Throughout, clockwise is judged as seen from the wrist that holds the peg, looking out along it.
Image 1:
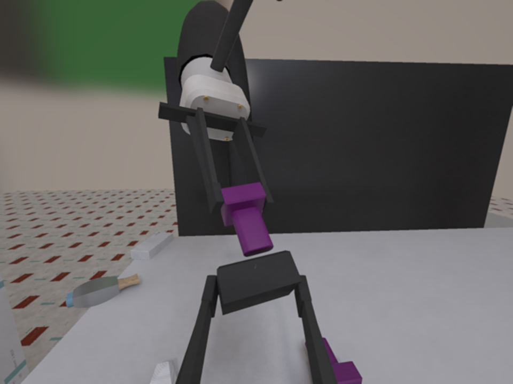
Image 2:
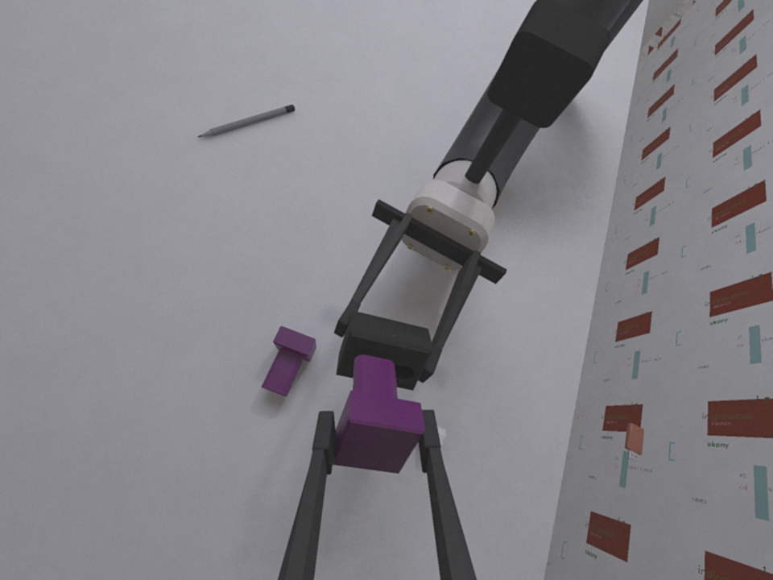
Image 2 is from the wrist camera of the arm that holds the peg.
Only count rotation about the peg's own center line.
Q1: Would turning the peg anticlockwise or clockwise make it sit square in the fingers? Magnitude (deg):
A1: 17° anticlockwise
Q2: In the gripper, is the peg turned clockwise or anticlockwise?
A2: Clockwise
